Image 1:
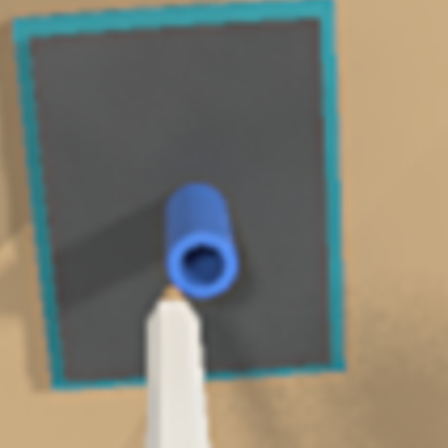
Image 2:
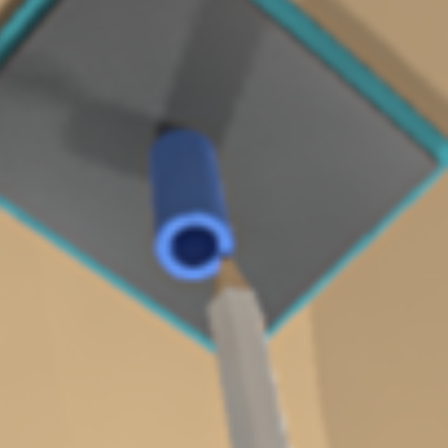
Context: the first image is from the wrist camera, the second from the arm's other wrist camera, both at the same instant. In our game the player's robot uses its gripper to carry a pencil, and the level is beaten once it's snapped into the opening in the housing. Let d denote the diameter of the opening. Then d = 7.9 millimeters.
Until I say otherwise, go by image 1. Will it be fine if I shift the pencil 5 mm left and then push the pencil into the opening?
Not yet. That move goes the wrong way. Move the pencil 5 mm right. Then push it straight in.
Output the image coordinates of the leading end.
x=171, y=284
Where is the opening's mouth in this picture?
x=202, y=265
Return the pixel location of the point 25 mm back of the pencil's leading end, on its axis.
x=173, y=344
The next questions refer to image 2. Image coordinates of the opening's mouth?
x=194, y=246
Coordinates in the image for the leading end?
x=223, y=252
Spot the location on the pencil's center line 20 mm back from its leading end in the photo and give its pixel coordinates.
x=237, y=326
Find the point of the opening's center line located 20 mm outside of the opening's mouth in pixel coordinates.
x=204, y=315
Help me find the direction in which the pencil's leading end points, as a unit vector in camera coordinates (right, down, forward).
[-0.18, -0.60, 0.78]
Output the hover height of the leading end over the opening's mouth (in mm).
9
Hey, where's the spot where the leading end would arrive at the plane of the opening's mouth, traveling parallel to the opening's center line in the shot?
x=218, y=224
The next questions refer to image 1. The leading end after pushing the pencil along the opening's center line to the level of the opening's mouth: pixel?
x=171, y=266
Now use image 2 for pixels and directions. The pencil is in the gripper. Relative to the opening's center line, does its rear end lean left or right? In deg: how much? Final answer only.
0 deg
